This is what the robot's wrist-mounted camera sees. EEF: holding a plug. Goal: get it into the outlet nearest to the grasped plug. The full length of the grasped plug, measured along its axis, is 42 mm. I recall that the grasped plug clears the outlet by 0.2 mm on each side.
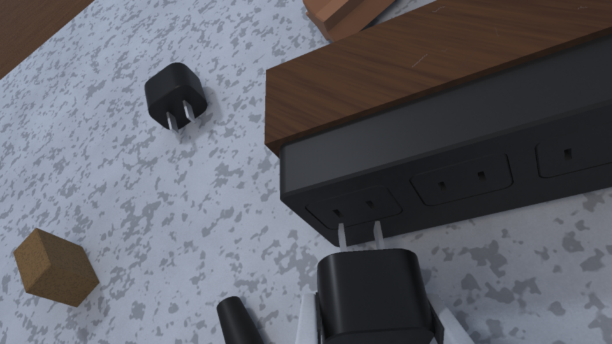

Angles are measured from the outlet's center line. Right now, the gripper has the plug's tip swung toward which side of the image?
Left
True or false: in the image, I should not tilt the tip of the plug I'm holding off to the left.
True
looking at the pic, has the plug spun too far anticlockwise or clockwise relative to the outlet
clockwise
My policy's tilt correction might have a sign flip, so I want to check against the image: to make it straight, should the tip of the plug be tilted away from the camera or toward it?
The tip should be tilted toward the camera.
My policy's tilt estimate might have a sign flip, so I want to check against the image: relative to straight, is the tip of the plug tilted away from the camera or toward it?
The tip is tilted away from the camera.
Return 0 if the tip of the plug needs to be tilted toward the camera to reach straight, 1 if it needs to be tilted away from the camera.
0
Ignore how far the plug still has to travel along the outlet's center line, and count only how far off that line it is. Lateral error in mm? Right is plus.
0.7 mm
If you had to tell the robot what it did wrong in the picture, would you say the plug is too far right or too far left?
I'd say it's too far right.
